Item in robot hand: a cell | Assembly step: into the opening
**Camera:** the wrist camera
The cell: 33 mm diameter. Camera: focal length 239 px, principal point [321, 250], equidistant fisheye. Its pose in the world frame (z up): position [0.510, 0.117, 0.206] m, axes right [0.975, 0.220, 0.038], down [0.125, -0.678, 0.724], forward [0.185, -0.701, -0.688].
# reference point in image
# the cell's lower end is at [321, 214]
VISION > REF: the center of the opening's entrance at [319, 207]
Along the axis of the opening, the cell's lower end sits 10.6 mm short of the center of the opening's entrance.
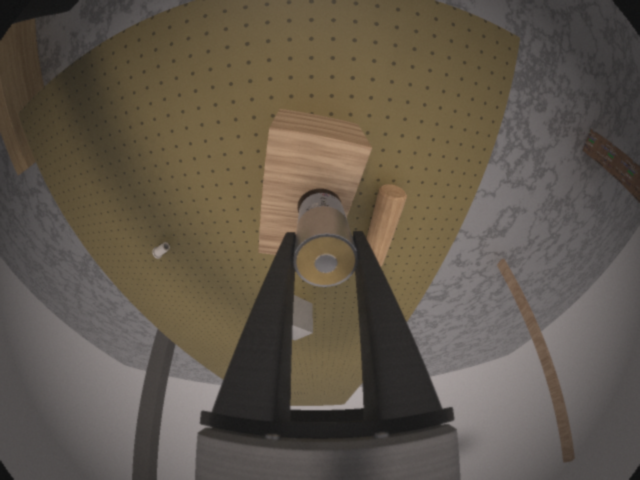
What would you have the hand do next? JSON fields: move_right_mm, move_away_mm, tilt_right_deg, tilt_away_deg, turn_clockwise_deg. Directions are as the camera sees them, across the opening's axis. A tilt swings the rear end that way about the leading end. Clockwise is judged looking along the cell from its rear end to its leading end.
{"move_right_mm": -1.0, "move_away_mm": 1.5, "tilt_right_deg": -1, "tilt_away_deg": 14, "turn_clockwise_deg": 0}
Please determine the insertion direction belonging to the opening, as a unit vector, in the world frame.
[0.00, 0.00, -1.00]
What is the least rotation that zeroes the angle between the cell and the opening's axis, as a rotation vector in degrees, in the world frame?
[14, 3, 0]
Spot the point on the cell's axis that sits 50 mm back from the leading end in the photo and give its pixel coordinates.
[324, 251]
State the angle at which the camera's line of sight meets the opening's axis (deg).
36 degrees
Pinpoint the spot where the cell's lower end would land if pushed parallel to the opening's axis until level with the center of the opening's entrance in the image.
[320, 205]
